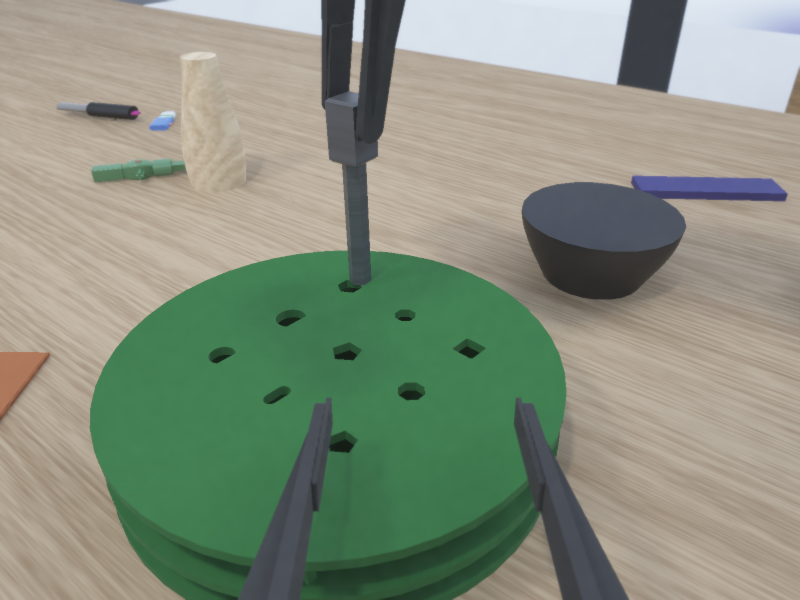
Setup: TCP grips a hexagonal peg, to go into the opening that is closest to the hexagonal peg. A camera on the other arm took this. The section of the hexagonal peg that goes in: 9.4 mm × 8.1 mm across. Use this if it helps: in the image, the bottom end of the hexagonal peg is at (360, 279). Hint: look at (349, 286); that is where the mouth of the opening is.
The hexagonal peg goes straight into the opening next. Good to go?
No. Turn the hexagonal peg 7° clockwise, as seen from its top. Move the hexagonal peg 4.6 mm to the left and 4.4 mm nearer to the camera. Then slide it straight in.

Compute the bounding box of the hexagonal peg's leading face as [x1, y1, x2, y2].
[349, 274, 370, 285]

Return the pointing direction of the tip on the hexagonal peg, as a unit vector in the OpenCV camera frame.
[0.01, 0.84, 0.54]

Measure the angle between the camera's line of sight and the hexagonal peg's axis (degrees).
59

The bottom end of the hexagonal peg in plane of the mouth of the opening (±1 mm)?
Yes

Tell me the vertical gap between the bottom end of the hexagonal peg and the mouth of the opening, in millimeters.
0.2

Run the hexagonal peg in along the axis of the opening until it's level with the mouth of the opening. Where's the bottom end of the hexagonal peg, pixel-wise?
(360, 280)

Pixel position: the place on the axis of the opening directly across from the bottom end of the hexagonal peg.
(349, 285)
